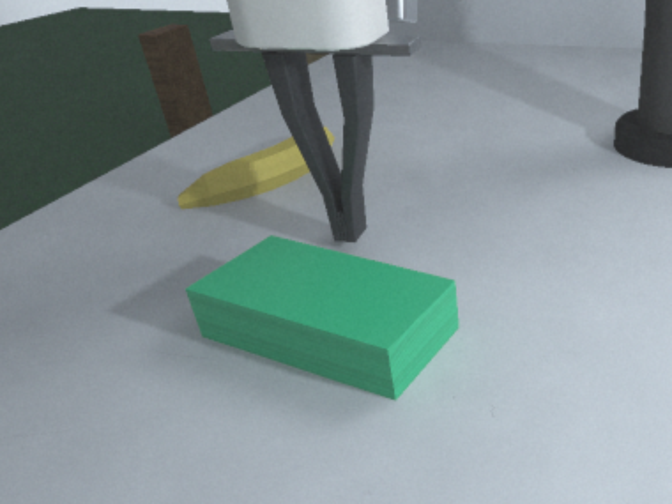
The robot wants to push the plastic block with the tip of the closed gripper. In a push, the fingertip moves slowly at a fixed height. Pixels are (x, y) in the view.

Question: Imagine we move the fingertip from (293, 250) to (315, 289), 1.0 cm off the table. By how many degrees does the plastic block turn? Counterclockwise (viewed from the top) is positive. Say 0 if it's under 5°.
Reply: 15
